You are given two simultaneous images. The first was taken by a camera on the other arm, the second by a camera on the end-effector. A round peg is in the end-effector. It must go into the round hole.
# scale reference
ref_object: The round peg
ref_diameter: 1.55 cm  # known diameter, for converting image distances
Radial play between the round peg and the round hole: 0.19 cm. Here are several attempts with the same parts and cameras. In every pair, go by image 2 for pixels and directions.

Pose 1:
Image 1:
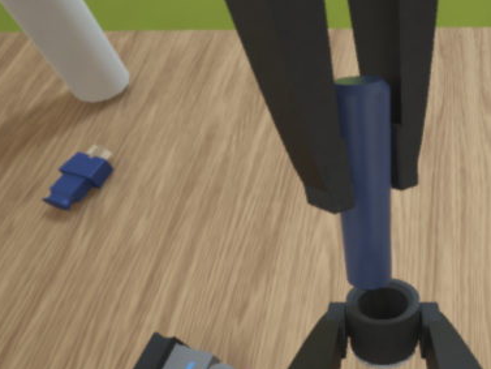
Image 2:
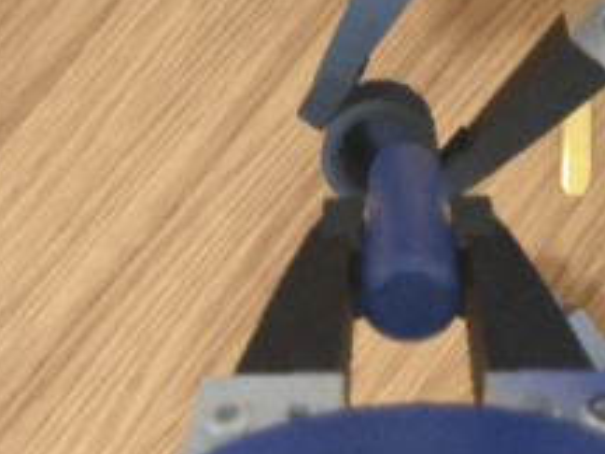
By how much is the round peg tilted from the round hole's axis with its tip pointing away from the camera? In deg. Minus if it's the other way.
-1
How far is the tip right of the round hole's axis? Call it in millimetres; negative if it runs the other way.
6
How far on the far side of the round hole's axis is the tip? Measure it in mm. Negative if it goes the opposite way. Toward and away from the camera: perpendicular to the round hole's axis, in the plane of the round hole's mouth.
0

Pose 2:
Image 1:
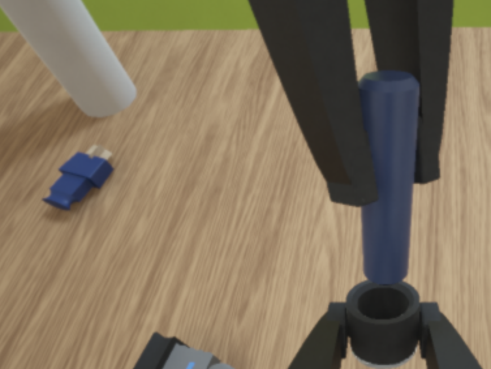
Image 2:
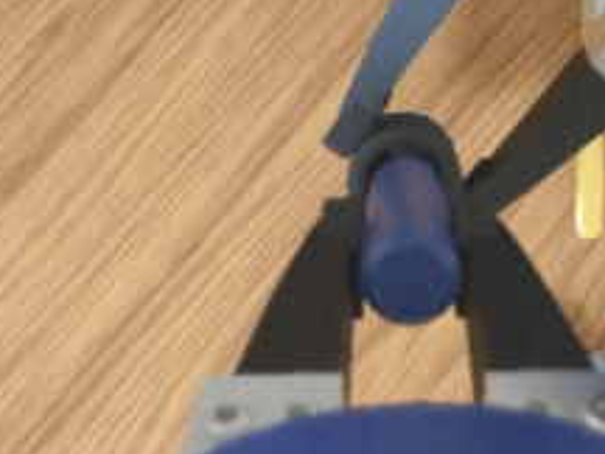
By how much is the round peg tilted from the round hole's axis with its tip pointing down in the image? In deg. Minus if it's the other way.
2
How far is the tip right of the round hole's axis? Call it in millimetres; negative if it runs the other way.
0
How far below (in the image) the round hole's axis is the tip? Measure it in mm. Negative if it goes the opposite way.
-2

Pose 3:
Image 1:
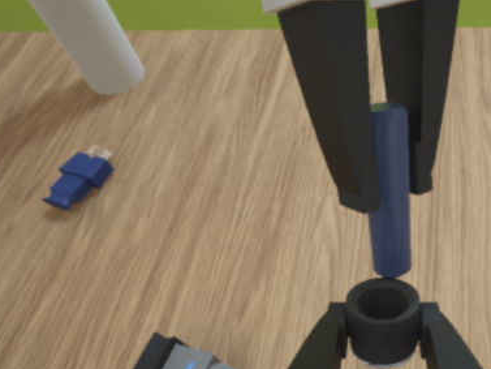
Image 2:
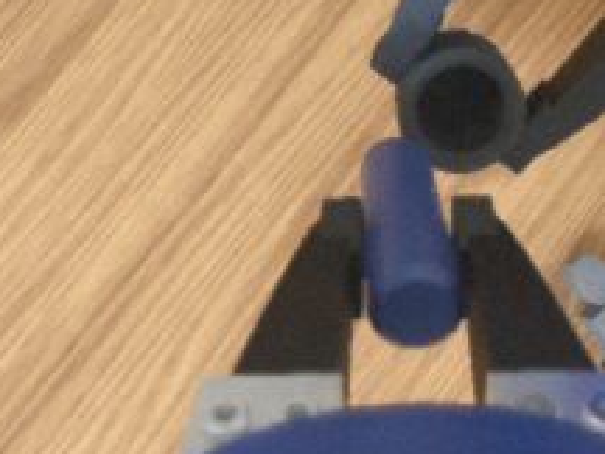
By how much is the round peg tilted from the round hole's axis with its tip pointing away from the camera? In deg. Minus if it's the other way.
-3
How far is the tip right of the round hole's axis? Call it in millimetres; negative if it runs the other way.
-16
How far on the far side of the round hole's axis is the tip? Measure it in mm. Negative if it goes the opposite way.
9

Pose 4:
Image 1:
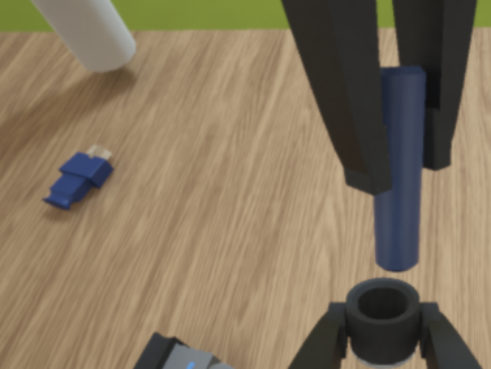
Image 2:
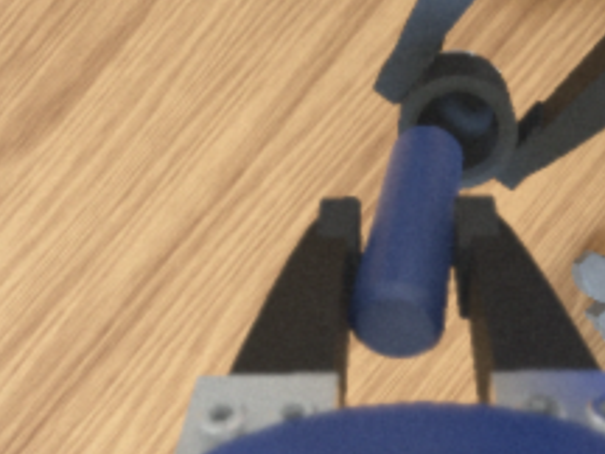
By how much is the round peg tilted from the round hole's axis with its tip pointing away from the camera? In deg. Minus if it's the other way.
-6
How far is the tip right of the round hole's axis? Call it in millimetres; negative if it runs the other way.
-7

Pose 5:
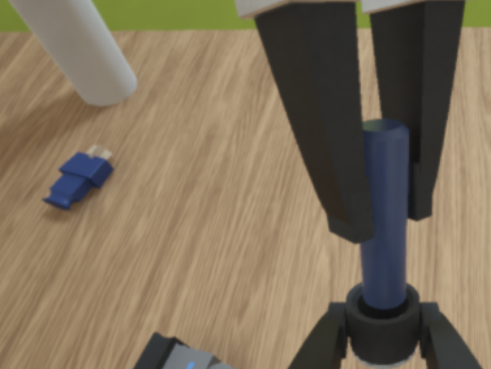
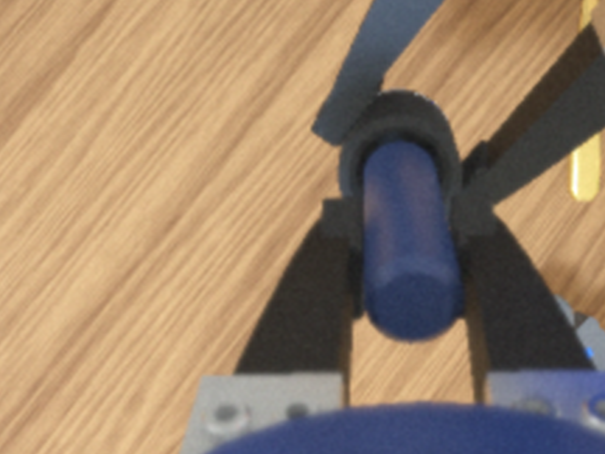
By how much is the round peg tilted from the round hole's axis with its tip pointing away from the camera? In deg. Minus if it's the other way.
0
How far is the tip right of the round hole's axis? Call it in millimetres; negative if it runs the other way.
0
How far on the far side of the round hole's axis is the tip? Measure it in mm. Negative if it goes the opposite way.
-1

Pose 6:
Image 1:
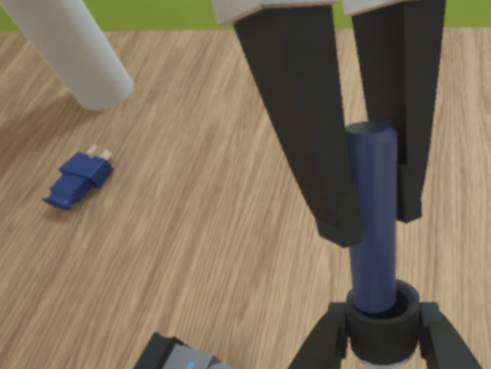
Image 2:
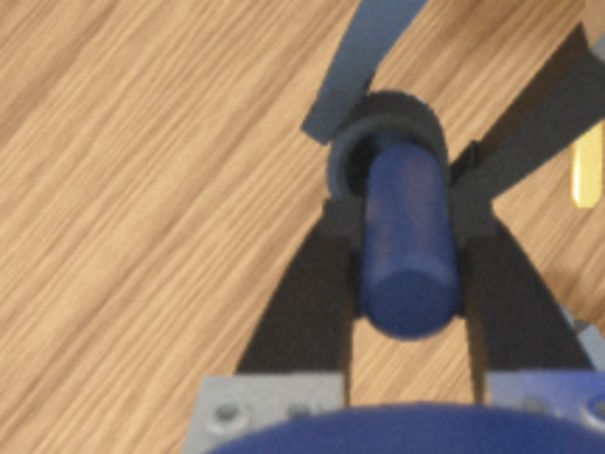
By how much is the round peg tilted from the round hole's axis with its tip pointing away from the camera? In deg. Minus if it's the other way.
0
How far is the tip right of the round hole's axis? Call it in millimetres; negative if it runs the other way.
4
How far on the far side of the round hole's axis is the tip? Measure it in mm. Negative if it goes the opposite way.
0
